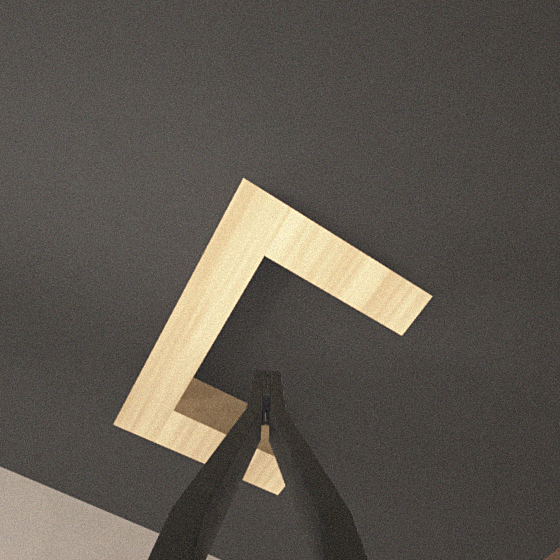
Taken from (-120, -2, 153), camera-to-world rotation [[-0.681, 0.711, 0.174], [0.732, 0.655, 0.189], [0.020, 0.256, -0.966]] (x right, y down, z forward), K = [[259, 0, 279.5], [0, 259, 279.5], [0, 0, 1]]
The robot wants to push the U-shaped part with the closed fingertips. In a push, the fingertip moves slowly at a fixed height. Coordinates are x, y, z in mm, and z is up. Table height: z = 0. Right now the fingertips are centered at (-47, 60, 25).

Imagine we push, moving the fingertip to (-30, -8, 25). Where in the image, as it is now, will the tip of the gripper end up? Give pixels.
(150, 330)

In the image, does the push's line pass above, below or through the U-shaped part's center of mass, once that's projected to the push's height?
Below it

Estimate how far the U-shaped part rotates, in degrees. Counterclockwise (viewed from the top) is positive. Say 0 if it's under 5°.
-11
